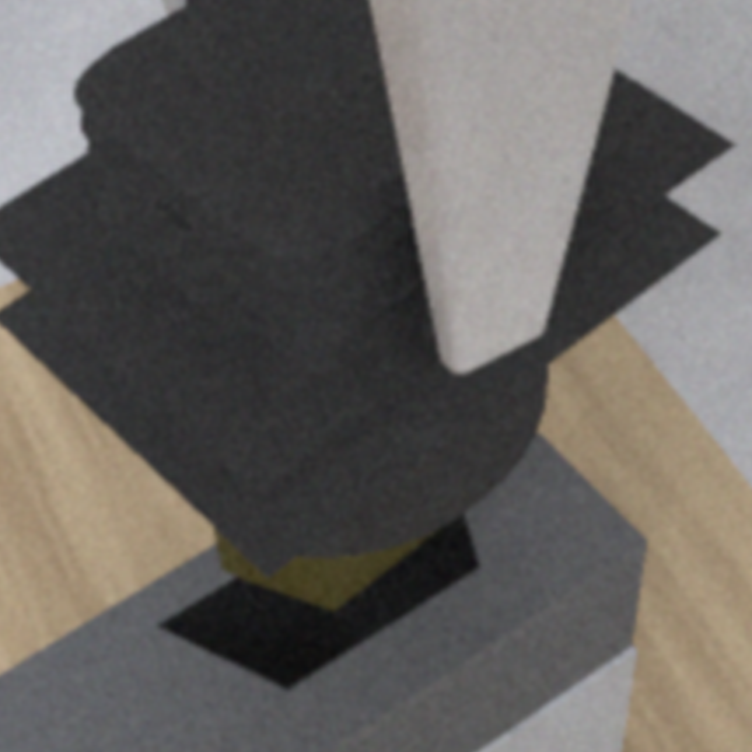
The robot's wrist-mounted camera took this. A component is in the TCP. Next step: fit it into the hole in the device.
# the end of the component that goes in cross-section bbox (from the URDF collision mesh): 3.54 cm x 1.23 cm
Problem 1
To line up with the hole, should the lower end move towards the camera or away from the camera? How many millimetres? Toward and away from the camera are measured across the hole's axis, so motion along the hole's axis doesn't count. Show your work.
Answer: Lower end at (375, 520), hole at (344, 580)
Gap along the axis ≈ 4.4 mm
Pushed straight in, it lands at (377, 541)
Its miss has a component of 35.0 px away from the camera
Scale that way ≈ 7.14 px/mm
Offset = 35.0 / 7.14 = 4.9 mm
Final answer: towards, 4.9 mm
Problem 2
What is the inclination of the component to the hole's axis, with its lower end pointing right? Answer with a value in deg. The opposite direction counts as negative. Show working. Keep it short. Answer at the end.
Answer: Lower end at (375, 520)
50 mm back along its center line: (354, 204)
If it were straight, that would be at (349, 202)
The difference has a component of 5.6 px right
At about 10.94 px/mm, that's 5.6 / 10.94 = 0.5 mm
Its back end leans asin(0.5 / 50) = 1° that way, so its lower end points left
Final answer: -1
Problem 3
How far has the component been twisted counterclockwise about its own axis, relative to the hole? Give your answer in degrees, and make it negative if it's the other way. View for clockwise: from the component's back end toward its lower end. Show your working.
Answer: Across its lower end, its midline runs from (269, 601) to (475, 443)
Matched to the hole, that would run from (259, 591) to (485, 452)
So it's rolled about 7° counterclockwise
Final answer: 7
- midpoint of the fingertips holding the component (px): (351, 198)
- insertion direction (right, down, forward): [0.04, 0.57, 0.82]
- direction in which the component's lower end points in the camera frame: [0.03, 0.56, 0.83]
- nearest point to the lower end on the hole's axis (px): (342, 559)
